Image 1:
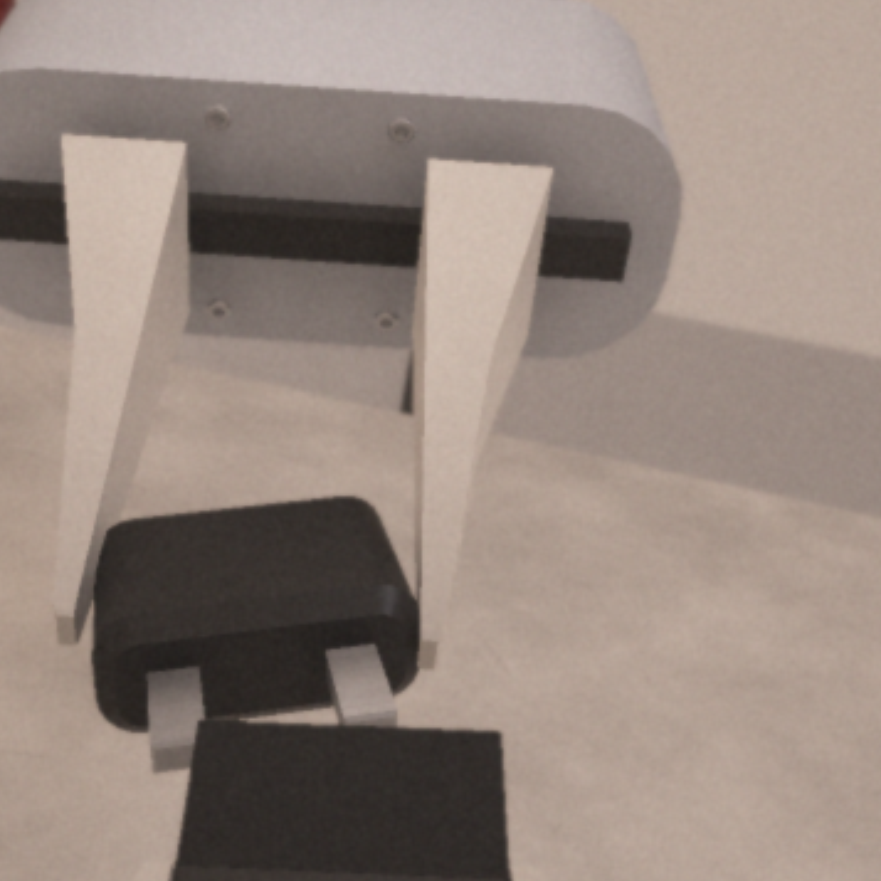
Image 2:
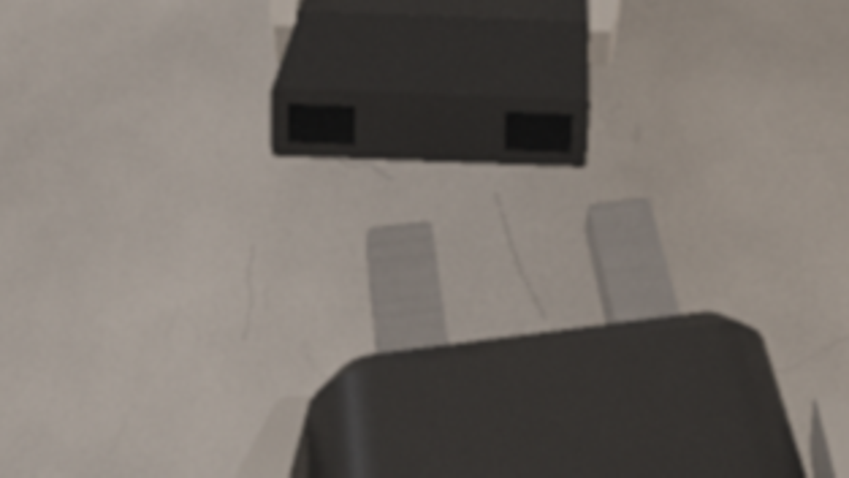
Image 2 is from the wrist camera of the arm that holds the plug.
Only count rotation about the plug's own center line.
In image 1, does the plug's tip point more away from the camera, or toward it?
toward

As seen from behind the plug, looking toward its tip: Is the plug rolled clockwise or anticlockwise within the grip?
clockwise

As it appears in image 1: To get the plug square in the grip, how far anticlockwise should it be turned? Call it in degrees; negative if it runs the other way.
-6

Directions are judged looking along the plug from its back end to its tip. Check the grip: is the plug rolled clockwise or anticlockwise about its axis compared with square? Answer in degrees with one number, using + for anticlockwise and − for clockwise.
-6
